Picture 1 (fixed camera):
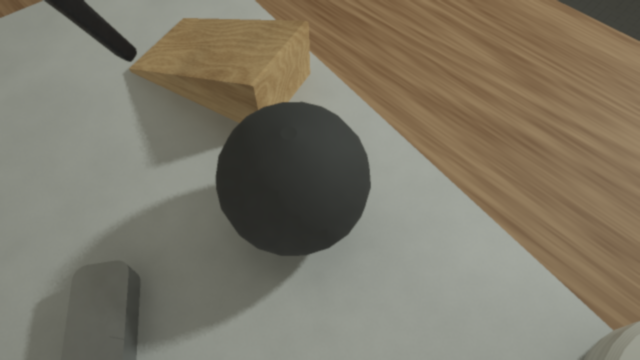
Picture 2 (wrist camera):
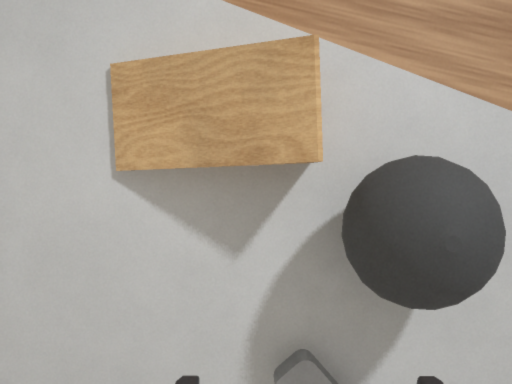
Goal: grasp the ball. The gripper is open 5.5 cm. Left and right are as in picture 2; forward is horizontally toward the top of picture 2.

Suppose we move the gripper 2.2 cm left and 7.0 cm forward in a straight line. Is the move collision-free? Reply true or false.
true
